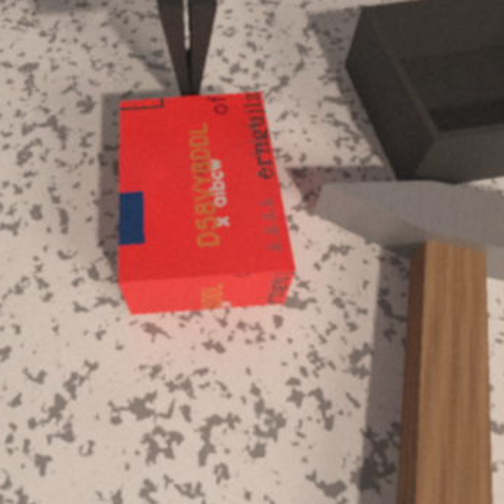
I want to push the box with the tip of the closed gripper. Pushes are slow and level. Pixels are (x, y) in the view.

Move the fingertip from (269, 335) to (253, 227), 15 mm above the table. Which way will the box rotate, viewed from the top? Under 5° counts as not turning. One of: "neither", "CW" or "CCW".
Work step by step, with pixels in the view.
In the view, it goes mostly up.
The center of mass is at (198, 198). Projected to the push's height, it's at (198, 204).
The push's line passes right of the center of mass.
Pushing up, right of the center of mass, turns it counterclockwise.
Answer: CCW
